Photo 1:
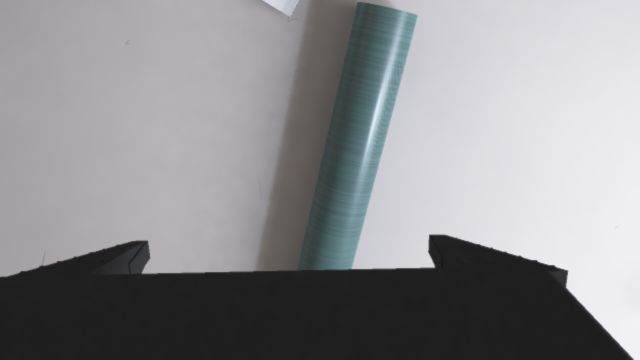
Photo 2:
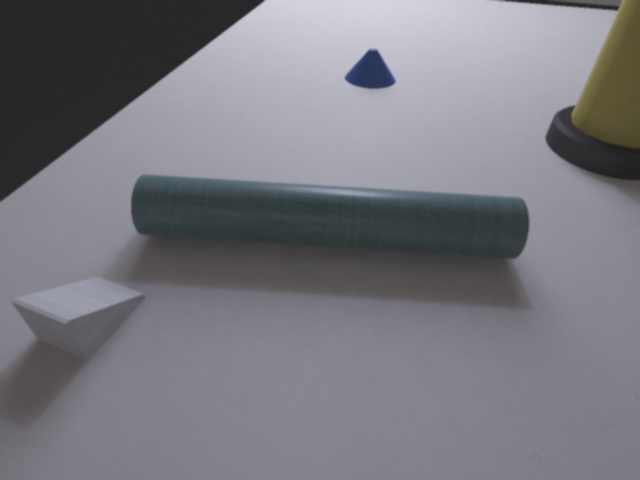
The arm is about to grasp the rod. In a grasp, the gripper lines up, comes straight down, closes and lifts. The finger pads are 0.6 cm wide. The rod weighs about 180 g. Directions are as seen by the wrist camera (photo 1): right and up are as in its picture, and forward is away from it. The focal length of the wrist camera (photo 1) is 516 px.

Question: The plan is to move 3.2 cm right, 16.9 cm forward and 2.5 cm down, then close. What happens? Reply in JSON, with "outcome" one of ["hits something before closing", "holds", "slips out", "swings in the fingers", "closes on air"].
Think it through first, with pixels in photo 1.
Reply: Open fingertips: (286, 252) and (422, 250)
Their height above the table: 1.8 cm
Way in: clear.
The fingers overlap it by 1.7 cm from their tips.
Width at the pads: 3.5 cm
Once gripped, the pads press on it about 10° from head-on.
Weight: about 180 g
Center of mass: (344, 184), 4.6 cm horizontally from the middle of where it's gripped
The pads can hold that.
Answer: {"outcome": "holds"}

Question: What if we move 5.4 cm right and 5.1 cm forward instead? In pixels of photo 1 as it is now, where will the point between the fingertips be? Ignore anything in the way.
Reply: (427, 230)

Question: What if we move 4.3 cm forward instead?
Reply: (295, 232)

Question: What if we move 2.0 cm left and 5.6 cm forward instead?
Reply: (250, 229)

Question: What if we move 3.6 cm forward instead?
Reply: (294, 234)
